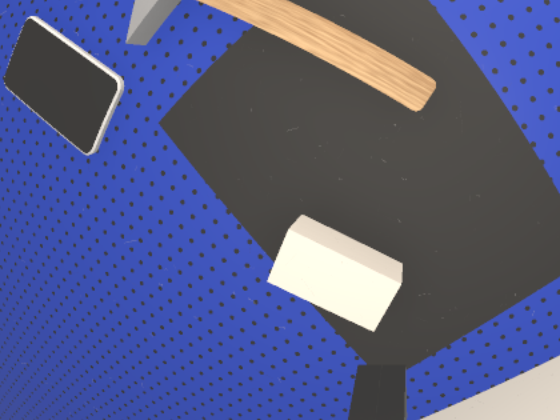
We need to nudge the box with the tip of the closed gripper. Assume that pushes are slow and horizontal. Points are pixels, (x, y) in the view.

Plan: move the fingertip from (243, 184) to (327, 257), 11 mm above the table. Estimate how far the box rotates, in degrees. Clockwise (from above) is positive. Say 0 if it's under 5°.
0
